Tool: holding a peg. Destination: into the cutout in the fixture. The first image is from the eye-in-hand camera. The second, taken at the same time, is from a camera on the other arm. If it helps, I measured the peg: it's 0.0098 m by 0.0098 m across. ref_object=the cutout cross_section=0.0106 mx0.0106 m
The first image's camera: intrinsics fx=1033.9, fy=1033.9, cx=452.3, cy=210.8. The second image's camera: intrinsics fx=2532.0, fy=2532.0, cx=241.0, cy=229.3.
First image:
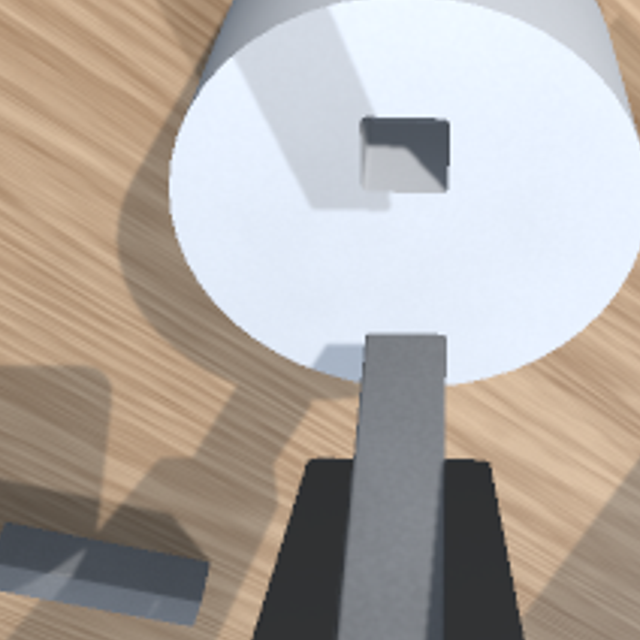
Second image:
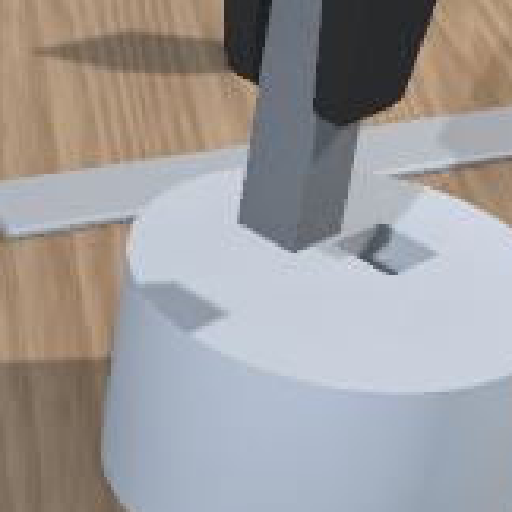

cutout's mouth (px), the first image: (404, 156)
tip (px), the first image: (406, 363)
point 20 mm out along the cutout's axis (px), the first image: (398, 259)
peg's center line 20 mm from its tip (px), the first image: (399, 493)
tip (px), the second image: (289, 226)
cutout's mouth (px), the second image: (386, 249)
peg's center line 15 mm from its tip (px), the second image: (306, 122)
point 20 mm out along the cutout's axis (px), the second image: (410, 118)
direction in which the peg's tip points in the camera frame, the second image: [-0.13, 0.87, 0.48]
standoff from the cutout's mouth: 11.2 mm
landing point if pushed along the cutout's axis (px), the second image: (277, 301)
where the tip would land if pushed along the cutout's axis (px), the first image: (408, 304)
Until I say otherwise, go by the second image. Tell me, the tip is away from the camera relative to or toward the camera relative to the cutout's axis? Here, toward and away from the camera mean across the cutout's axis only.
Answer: toward
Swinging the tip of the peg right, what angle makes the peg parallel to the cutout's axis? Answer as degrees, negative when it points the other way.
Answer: 0
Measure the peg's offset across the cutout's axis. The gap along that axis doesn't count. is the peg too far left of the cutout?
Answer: yes
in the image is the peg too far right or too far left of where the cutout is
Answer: too far left
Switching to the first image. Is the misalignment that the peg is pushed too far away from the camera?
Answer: Yes
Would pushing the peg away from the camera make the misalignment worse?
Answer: Yes
